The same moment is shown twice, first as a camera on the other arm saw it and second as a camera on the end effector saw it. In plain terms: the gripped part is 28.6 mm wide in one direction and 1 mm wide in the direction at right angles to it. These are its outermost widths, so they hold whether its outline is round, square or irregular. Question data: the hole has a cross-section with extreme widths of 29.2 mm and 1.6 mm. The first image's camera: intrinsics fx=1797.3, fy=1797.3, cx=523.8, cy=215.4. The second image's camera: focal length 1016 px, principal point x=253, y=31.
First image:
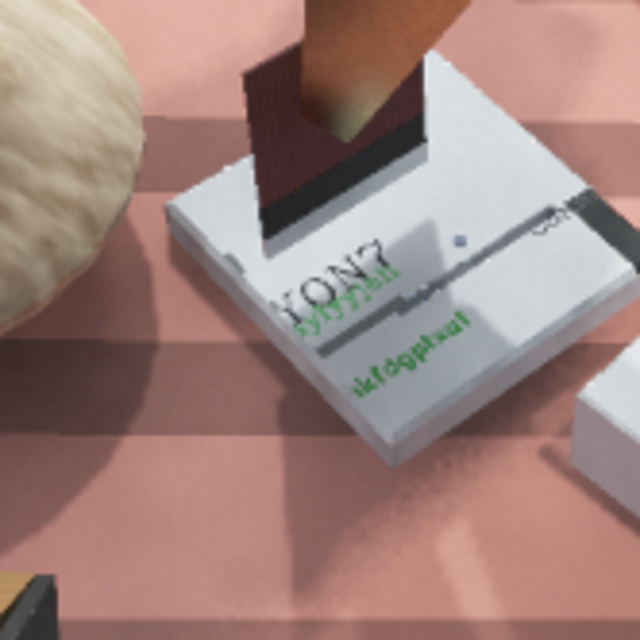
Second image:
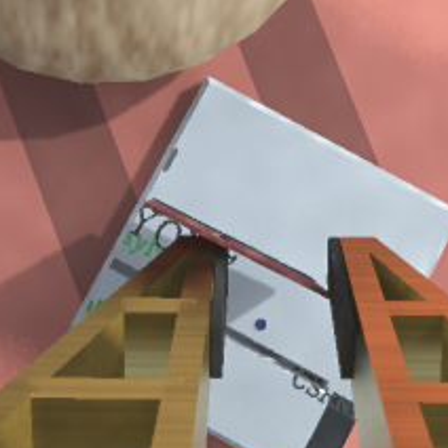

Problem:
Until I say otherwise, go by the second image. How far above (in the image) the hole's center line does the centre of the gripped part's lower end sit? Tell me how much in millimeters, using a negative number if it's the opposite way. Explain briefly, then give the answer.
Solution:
Leading end at x=229, y=238, hole at x=249, y=344
Gap along the axis ≈ 6.6 mm
Pushed straight in, it lands at x=230, y=235
Its miss has a component of 109.6 px toward the top of the picture
Scale that way ≈ 5.96 px/mm
Offset = 109.6 / 5.96 = 18.4 mm
=> 18.4
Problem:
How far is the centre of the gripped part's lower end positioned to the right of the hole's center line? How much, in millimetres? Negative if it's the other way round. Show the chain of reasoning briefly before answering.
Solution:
Leading end at x=229, y=238, hole at x=249, y=344
Gap along the axis ≈ 6.6 mm
Pushed straight in, it lands at x=230, y=235
Its miss has a component of 19.8 px to the left
Scale that way ≈ 5.85 px/mm
Offset = 19.8 / 5.85 = 3.4 mm
=> -3.4
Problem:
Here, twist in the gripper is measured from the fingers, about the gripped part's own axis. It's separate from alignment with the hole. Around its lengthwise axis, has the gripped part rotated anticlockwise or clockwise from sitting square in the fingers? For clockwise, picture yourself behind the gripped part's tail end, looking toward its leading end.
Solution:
clockwise
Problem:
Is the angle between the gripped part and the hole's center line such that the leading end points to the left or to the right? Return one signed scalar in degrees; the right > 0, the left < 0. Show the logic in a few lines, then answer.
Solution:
Leading end at x=229, y=238
30 mm back along its center line: x=238, y=250
If it were straight, that would be at x=228, y=257
The difference has a component of 10.4 px to the right
At about 7.34 px/mm, that's 10.4 / 7.34 = 1.4 mm
Its tail end leans asin(1.4 / 30) = 3° that way, so its leading end points to the left
=> -3
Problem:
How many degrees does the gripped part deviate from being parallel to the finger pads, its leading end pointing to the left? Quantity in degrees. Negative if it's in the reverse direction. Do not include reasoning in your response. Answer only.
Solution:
4
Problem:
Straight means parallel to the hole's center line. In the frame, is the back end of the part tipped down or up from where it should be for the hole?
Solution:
up
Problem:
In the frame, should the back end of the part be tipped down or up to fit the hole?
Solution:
down
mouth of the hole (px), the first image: x=477, y=258
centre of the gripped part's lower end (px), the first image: x=347, y=207
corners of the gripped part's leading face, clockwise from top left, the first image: x=265, y=255, x=421, y=158, x=426, y=162, x=269, y=260
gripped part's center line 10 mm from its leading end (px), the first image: x=344, y=157
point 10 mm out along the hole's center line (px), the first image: x=478, y=213
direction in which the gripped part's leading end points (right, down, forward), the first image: [-0.02, 0.68, 0.74]
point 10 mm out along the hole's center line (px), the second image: x=250, y=356
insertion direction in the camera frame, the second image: [-0.02, 0.12, 0.99]
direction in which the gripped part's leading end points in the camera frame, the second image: [-0.06, 0.15, 0.99]
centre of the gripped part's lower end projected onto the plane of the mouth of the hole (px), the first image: x=349, y=237
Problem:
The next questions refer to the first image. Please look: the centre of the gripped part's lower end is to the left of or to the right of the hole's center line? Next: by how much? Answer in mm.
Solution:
18.2 mm left
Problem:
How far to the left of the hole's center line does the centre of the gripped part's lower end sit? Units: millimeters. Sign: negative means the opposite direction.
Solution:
18.2
